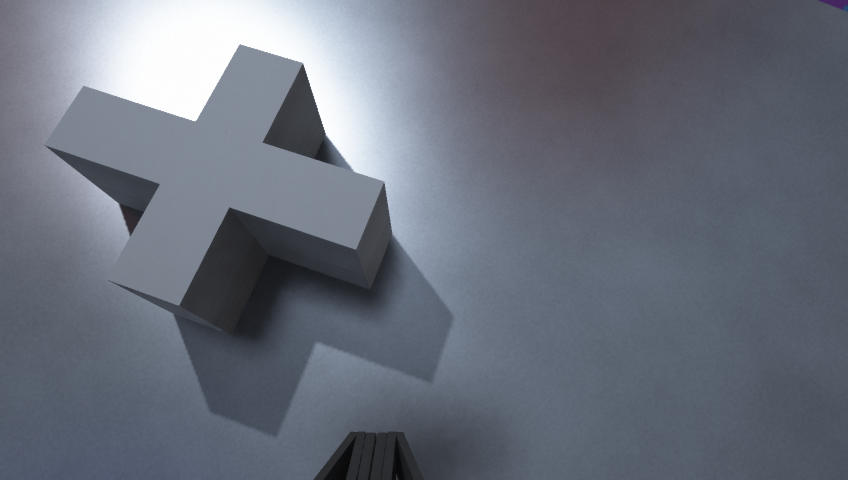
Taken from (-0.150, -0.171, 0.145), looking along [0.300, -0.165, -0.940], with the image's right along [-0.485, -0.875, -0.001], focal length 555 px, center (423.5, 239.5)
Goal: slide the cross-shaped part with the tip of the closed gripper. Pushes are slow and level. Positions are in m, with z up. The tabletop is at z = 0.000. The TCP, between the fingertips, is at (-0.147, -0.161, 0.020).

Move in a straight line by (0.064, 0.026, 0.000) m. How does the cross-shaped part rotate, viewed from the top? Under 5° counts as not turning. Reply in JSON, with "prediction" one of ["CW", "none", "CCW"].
{"prediction": "CW"}

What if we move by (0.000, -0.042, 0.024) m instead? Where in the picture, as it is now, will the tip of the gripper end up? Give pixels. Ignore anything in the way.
(571, 333)
